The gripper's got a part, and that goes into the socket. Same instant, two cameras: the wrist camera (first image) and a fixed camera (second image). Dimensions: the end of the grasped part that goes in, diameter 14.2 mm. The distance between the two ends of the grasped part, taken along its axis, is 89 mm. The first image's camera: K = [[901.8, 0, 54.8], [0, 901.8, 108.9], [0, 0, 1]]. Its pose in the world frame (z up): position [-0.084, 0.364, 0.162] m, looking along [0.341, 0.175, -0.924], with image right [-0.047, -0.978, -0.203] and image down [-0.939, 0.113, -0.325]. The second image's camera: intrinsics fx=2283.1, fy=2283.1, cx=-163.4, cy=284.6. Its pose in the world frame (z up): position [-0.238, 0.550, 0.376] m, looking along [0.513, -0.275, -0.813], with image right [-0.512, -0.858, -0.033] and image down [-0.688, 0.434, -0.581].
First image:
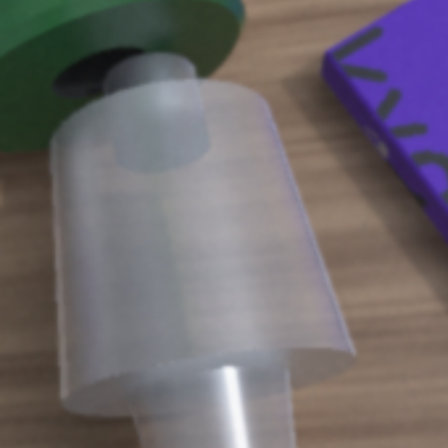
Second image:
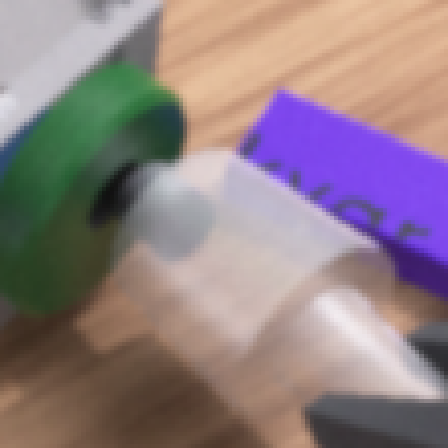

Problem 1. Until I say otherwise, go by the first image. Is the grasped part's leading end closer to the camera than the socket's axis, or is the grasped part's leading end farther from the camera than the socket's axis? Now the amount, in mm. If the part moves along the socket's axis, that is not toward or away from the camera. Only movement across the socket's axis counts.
farther, 4.3 mm
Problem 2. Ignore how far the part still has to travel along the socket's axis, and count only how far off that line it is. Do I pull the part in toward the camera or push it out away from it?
Pull it in toward the camera, 4.3 mm.
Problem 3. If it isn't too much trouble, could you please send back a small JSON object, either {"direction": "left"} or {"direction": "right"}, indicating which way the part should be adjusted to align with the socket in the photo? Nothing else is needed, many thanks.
{"direction": "left"}
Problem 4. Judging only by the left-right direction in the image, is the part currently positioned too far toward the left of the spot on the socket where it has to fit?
No
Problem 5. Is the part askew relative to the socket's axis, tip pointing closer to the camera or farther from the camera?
farther
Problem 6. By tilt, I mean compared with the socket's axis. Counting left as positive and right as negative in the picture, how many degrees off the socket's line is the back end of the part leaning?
10°
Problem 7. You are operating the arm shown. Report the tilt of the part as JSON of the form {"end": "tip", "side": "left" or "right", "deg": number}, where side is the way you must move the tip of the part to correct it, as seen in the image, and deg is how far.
{"end": "tip", "side": "left", "deg": 10}
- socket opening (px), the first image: (100, 73)
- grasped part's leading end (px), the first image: (148, 75)
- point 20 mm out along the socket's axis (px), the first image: (145, 193)
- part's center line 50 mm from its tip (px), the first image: (212, 409)
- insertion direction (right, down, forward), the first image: [-0.31, -0.87, 0.37]
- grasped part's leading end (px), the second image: (141, 192)
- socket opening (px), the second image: (113, 195)
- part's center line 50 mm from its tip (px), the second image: (327, 346)
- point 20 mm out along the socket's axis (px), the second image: (197, 252)
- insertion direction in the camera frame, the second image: [-0.72, -0.55, 0.42]
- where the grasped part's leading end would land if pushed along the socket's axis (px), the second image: (135, 187)
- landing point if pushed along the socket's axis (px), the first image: (145, 67)
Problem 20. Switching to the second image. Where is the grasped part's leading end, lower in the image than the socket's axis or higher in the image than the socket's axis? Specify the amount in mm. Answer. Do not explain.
higher, 3.4 mm
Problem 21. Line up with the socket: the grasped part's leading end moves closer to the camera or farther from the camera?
closer
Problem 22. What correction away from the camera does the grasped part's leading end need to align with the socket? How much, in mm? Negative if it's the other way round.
-7.2
